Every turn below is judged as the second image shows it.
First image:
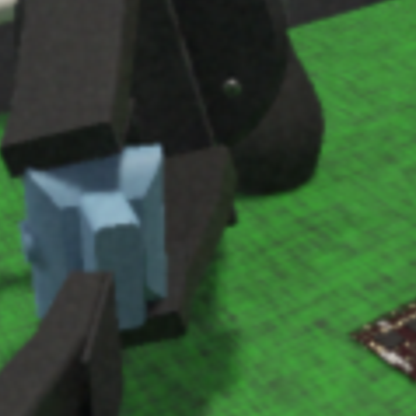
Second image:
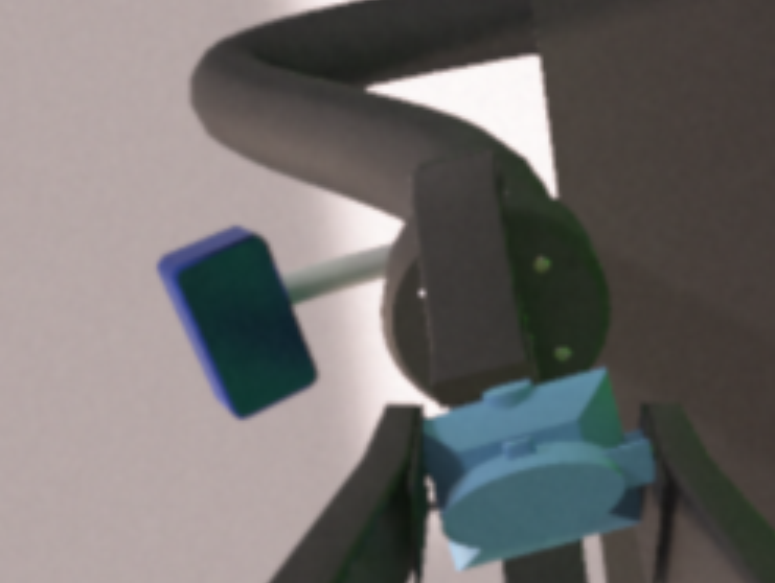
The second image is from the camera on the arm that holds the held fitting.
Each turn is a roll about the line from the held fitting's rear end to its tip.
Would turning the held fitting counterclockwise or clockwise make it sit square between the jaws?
Clockwise
